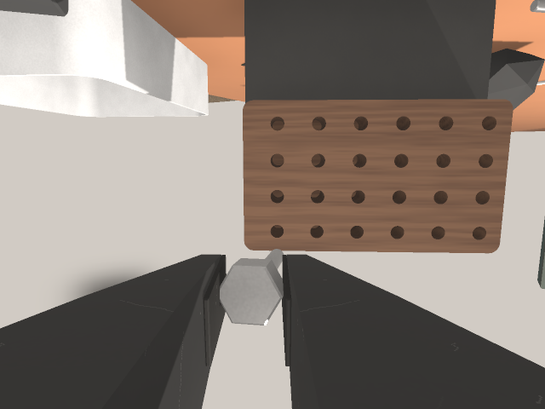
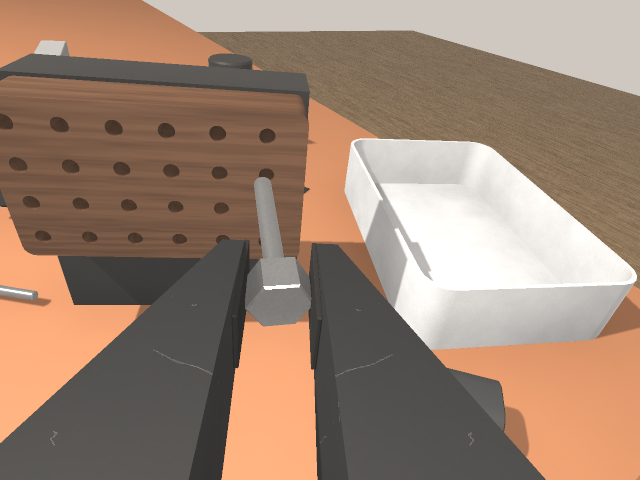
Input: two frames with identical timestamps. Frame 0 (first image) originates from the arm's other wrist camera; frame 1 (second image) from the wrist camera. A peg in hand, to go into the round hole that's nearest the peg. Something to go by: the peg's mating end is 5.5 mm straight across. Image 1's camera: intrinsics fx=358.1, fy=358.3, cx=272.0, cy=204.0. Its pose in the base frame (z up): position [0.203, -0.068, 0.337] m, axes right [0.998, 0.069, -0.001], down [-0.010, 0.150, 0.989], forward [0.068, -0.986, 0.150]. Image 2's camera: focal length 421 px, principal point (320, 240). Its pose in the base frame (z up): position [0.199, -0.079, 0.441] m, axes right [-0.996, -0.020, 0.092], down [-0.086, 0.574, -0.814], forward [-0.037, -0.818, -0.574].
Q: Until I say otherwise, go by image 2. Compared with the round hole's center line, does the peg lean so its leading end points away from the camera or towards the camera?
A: Towards
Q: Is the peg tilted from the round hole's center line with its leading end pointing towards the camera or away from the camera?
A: Towards
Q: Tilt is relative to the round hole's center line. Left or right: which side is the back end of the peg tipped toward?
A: Right
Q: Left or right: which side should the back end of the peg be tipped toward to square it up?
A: Left
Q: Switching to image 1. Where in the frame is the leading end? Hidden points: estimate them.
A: (277, 255)
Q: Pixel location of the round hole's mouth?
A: (277, 231)
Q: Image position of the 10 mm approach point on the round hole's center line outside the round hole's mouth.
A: (276, 236)
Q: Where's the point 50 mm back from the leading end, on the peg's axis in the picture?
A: (249, 294)
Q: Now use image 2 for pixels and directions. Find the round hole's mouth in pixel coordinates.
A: (267, 136)
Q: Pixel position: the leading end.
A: (262, 183)
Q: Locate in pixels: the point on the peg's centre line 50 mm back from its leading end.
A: (280, 303)
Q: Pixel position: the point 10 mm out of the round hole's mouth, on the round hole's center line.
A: (267, 146)
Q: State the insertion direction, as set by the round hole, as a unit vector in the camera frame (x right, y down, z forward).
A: [-0.09, -0.58, 0.81]
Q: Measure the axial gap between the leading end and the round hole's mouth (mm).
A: 40.2 mm
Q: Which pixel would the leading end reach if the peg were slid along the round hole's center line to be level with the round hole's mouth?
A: (264, 135)
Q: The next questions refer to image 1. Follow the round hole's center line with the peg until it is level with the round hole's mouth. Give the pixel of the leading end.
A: (279, 231)
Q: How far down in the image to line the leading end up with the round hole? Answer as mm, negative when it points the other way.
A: -0.2
